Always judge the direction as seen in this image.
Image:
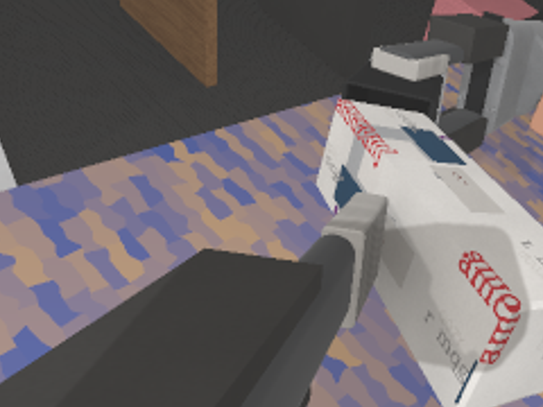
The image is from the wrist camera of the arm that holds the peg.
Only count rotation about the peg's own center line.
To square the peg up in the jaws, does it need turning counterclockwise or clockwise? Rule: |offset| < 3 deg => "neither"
counterclockwise
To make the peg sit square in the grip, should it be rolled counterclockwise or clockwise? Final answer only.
counterclockwise
